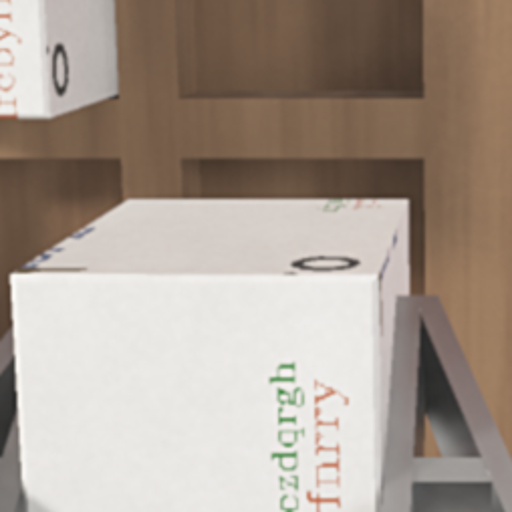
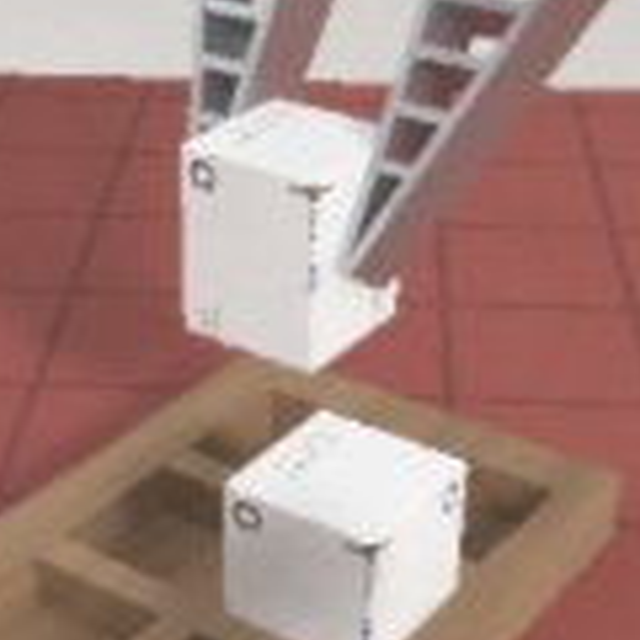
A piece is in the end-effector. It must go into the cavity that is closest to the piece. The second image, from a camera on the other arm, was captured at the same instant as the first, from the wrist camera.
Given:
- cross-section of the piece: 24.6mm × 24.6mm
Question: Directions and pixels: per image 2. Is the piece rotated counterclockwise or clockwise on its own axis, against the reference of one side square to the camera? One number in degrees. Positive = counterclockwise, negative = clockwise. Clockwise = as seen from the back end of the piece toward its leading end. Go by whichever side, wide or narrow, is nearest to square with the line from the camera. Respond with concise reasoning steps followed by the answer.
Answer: Across its leading end, its midline runs from (233, 302) to (352, 343)
Square to the camera, that would run from (218, 321) to (363, 323)
So it's rolled about 34° clockwise
Final answer: -34
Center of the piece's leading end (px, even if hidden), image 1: (272, 333)
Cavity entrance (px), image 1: (305, 277)
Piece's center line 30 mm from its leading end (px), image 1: (205, 443)
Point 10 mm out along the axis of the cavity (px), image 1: (292, 299)
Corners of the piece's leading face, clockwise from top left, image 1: (135, 203), (403, 203), (406, 460), (146, 459)
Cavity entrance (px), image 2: (289, 439)
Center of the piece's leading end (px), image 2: (291, 322)
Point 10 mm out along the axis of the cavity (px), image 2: (289, 389)
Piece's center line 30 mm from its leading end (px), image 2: (294, 148)
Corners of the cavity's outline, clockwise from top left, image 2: (185, 448), (271, 388), (391, 431), (308, 497)
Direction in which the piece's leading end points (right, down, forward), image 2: [-0.01, 0.83, 0.56]
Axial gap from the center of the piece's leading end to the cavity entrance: 22.6 mm
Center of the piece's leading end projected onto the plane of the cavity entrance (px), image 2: (289, 439)
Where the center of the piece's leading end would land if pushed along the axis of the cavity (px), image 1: (305, 279)
